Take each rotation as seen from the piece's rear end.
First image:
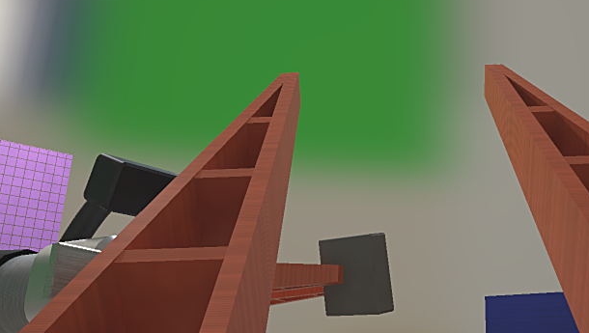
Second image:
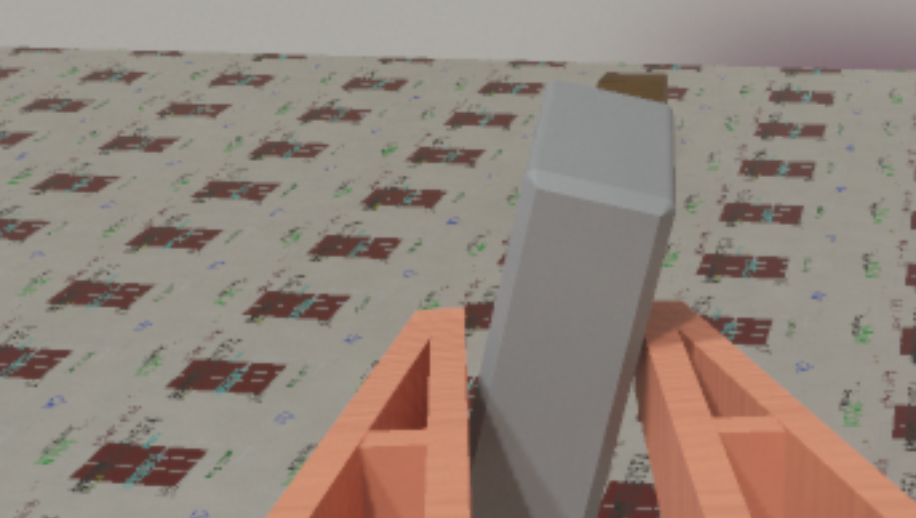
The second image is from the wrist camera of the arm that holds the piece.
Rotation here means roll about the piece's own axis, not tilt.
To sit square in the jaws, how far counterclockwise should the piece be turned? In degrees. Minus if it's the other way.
14.0
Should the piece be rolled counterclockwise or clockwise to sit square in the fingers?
counterclockwise
